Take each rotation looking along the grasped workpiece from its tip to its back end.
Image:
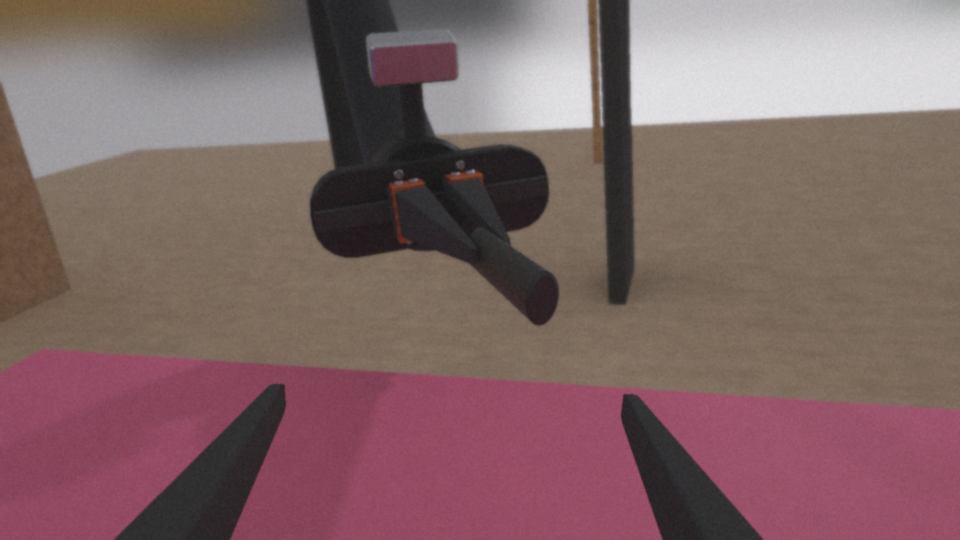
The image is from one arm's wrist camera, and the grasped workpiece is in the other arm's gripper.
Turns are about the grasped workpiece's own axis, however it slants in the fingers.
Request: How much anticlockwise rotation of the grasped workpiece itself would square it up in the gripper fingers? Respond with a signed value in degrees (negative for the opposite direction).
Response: 14

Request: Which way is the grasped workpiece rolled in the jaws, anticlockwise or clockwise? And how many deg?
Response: 14 deg clockwise

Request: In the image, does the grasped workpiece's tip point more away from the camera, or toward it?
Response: Toward
